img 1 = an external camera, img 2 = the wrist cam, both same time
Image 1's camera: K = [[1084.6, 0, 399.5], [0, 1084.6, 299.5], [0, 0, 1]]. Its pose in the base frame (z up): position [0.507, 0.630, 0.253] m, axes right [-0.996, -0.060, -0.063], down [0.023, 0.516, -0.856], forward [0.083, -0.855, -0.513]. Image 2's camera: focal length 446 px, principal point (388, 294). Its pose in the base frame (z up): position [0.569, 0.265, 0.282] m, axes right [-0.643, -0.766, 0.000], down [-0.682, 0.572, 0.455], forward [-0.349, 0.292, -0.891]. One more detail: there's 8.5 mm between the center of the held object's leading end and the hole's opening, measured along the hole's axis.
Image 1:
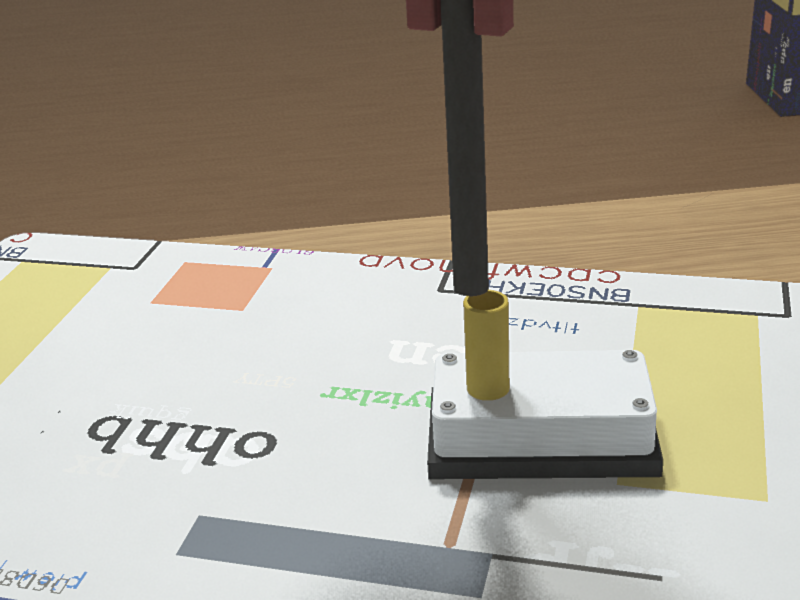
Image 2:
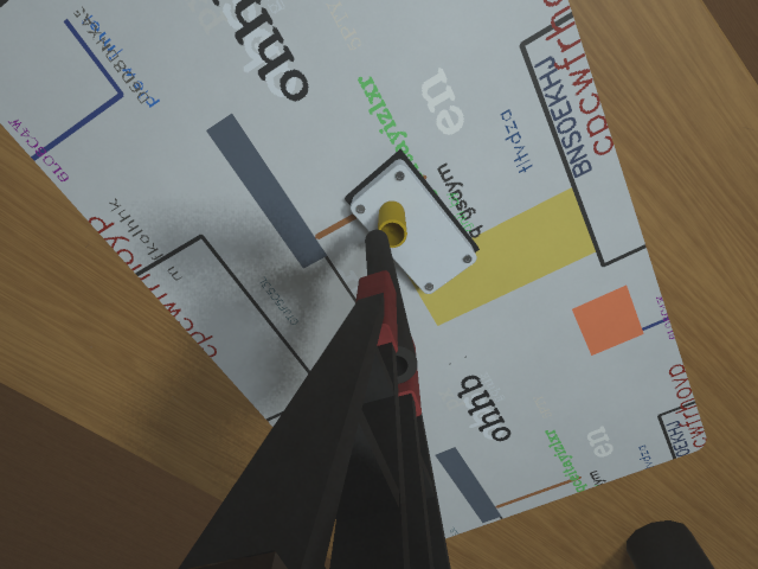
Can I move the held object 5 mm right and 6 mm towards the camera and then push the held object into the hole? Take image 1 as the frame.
No. That move goes the wrong way. Swing the held object's rear end 5° towards the camera, pivoting on its leading end. Shift the held object 5 mm right and 6 mm away from the camera. Then guide it straight in.
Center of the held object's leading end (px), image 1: (471, 288)
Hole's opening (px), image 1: (485, 300)
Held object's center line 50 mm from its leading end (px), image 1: (465, 143)
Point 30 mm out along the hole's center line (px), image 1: (483, 221)
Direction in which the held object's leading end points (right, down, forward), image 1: [0.06, 0.90, 0.43]
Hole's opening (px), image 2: (392, 234)
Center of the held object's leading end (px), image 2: (376, 240)
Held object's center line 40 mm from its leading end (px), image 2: (380, 268)
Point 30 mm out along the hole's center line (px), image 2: (392, 256)
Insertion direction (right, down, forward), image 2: [0.00, -0.45, 0.89]
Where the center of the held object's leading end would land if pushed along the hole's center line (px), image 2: (377, 235)
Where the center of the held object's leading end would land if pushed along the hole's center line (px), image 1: (471, 310)
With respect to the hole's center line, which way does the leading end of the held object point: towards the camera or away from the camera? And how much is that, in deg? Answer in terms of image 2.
Away, 4°
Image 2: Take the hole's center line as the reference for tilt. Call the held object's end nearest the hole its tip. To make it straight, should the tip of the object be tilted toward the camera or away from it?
The tip should be tilted 4° toward the camera.
